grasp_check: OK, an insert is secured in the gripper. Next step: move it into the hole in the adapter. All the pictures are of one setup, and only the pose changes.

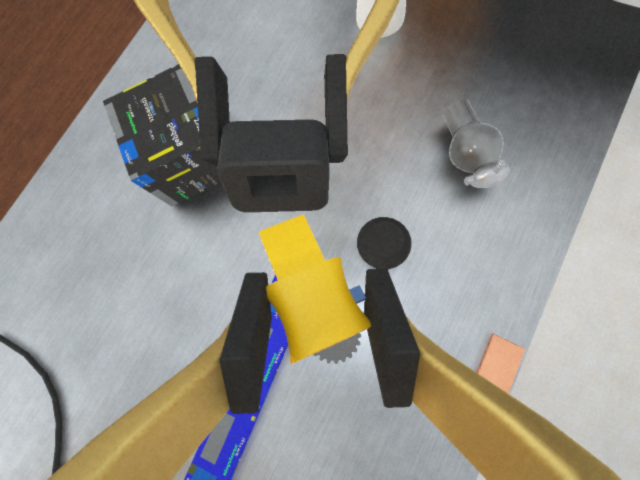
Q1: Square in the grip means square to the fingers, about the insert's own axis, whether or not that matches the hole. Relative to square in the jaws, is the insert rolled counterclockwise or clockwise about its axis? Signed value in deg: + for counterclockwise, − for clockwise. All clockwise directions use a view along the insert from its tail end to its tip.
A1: -1

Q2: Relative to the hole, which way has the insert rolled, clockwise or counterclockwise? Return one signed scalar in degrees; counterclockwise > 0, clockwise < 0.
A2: 0

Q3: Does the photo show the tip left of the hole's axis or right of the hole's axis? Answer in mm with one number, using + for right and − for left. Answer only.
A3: 3.5

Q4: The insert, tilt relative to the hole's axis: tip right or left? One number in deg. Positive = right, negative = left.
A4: -22
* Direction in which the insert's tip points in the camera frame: [-0.41, -0.86, 0.31]

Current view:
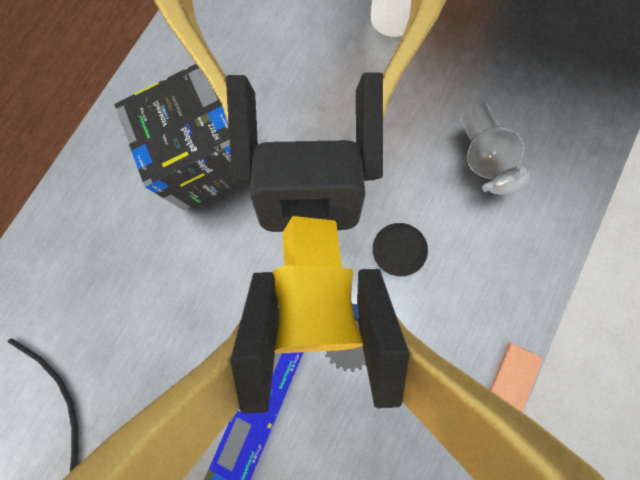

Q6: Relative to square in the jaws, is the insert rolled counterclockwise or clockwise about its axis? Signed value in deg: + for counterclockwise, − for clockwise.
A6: -21

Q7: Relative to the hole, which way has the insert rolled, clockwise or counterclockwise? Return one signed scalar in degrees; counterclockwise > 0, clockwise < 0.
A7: -21

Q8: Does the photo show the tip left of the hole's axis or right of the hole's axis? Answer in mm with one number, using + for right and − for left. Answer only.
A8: 0.9

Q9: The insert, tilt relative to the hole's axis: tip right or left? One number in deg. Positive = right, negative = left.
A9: -3
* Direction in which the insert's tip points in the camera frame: [-0.09, -0.90, 0.42]

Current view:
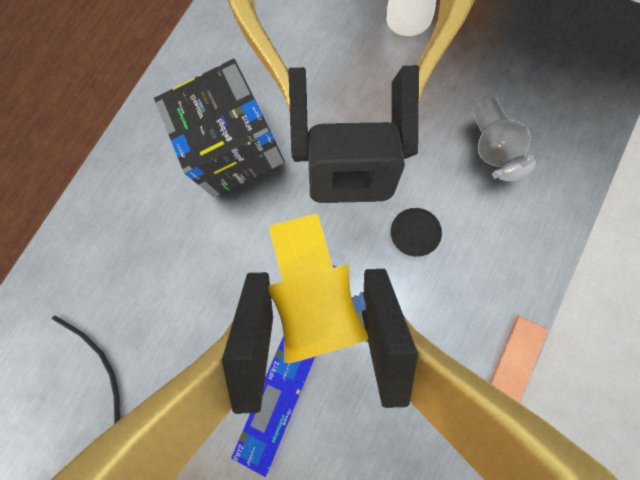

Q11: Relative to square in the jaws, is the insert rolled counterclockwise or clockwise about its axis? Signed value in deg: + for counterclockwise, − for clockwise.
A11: -2

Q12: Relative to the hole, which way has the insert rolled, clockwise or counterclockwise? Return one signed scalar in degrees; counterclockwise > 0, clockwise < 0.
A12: 0

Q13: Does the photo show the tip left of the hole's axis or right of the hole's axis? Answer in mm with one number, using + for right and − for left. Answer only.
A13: -22.8

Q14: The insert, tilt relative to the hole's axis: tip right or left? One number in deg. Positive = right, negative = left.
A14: -13
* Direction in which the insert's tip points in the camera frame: [-0.26, -0.95, 0.14]

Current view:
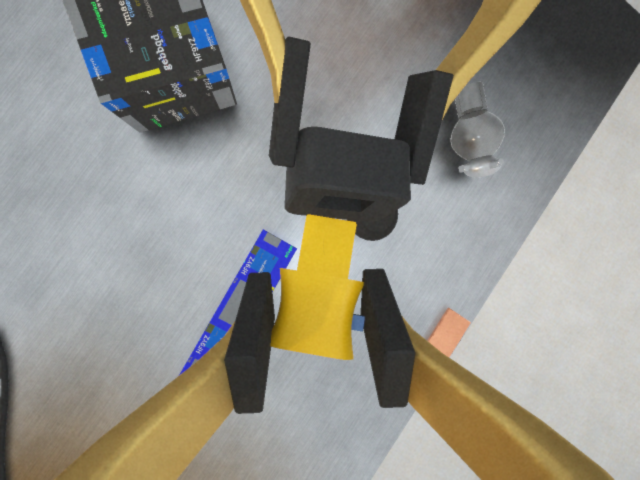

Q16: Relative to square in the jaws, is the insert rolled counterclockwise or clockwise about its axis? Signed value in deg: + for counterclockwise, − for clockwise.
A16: 1

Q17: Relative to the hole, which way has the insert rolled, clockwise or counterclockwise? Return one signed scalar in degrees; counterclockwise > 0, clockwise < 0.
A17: 14

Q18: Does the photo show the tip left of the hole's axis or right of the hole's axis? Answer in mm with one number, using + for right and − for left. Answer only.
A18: -4.3

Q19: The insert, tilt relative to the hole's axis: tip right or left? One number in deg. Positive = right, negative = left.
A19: 8
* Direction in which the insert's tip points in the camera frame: [0.17, -0.98, 0.13]

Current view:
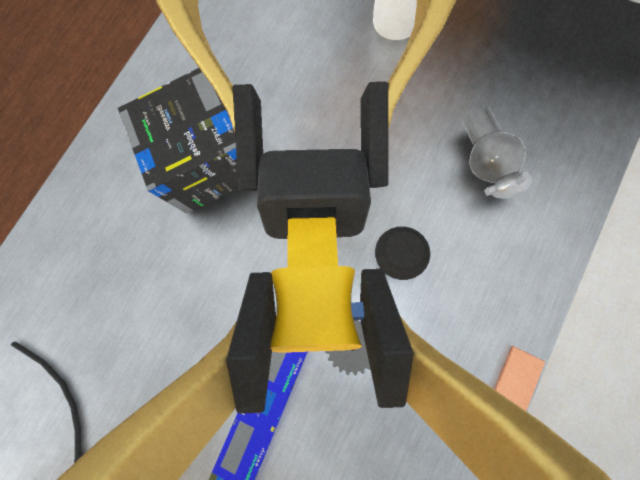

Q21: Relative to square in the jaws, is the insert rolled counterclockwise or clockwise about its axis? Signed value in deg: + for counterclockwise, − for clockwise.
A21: 0

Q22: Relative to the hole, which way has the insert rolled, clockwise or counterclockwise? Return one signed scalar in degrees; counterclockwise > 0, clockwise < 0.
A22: 0

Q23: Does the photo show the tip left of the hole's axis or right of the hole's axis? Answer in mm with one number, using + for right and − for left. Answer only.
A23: 0.0

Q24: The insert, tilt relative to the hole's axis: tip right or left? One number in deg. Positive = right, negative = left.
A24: 0
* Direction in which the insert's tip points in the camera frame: [-0.04, -0.90, 0.43]

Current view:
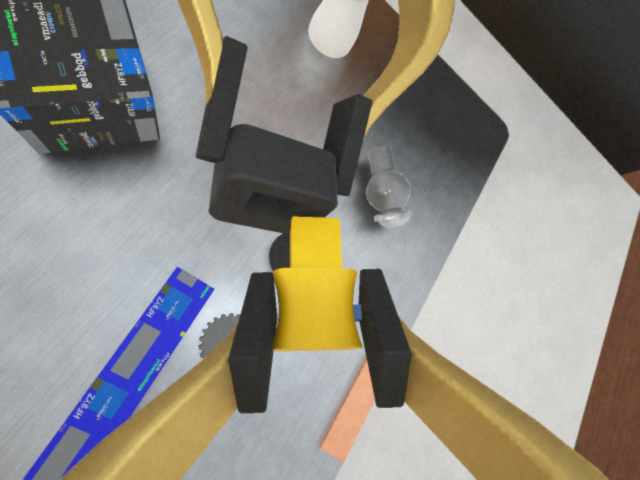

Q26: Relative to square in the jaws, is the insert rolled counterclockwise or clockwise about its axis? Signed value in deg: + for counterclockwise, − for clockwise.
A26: -7

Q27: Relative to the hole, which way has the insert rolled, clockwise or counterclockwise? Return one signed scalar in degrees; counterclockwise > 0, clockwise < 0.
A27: 20

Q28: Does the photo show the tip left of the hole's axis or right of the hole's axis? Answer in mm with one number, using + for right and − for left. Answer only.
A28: 14.2

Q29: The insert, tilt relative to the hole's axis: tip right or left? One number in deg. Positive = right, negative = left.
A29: 0
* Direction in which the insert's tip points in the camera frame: [-0.03, -0.93, 0.37]

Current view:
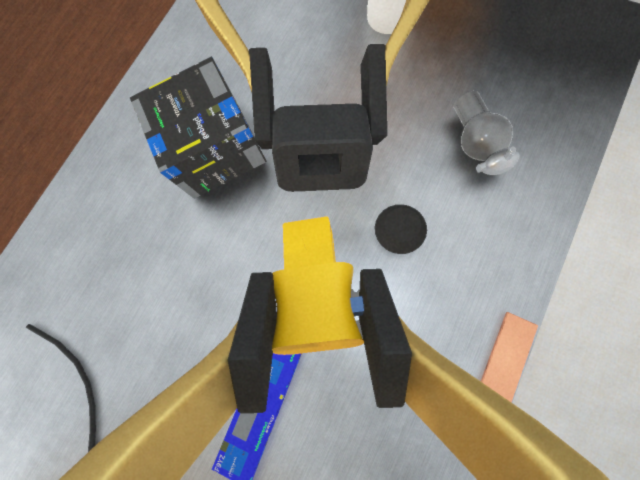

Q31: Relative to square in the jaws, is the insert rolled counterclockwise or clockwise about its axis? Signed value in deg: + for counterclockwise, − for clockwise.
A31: 9

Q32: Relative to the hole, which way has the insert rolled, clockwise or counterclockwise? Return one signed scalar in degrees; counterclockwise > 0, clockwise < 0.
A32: 9

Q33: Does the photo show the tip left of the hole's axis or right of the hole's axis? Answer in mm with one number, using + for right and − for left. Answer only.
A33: -5.9

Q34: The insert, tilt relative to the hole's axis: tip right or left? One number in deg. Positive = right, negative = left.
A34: -1
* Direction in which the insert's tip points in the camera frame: [-0.08, -0.87, 0.48]

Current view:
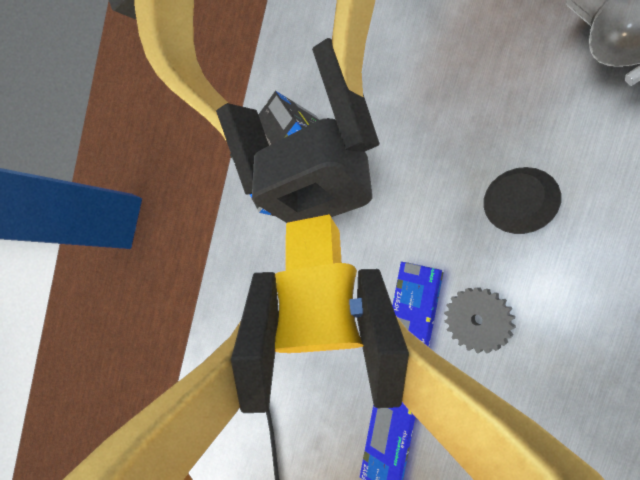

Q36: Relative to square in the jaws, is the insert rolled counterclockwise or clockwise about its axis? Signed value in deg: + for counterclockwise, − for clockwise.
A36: 19

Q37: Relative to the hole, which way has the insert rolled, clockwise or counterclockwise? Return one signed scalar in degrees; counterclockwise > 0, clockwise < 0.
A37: -15

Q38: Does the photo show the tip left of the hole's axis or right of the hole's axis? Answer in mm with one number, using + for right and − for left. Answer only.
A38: 2.4

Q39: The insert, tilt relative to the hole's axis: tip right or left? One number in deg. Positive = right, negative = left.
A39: 0
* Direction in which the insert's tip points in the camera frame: [-0.04, -0.90, 0.43]
